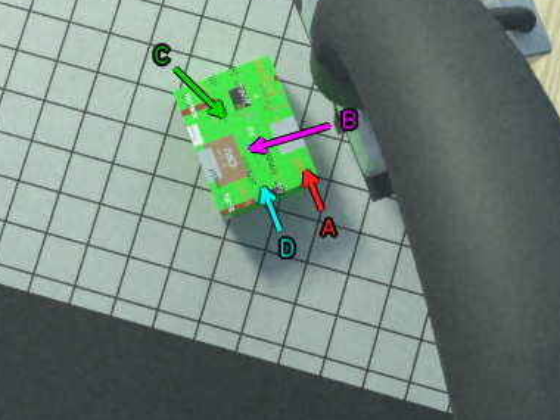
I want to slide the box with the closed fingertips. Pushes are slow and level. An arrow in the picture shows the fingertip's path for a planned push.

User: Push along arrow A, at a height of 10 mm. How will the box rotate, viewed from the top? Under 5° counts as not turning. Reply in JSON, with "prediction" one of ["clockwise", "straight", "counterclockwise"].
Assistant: {"prediction": "counterclockwise"}
